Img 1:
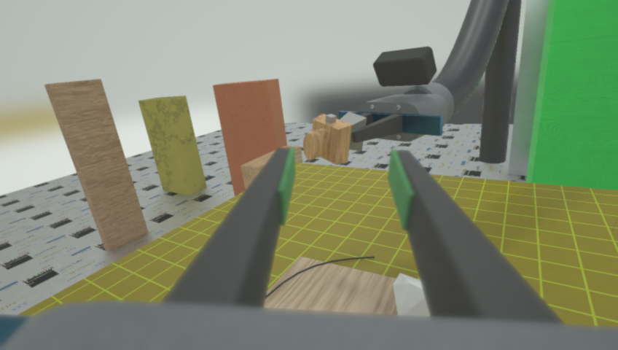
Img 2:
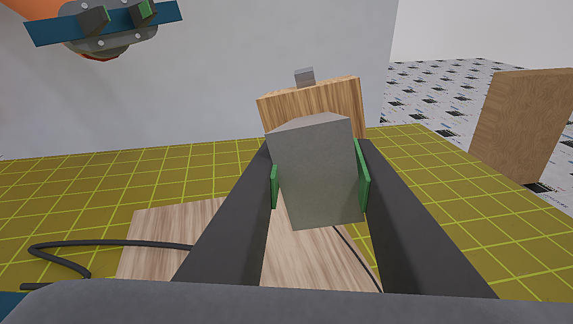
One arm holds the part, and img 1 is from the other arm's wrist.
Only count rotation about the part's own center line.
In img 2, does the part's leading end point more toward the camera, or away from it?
Away

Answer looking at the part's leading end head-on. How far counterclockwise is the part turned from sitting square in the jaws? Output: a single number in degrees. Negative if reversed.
-13

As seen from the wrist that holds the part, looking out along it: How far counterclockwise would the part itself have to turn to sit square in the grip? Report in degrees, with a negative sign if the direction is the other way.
-13
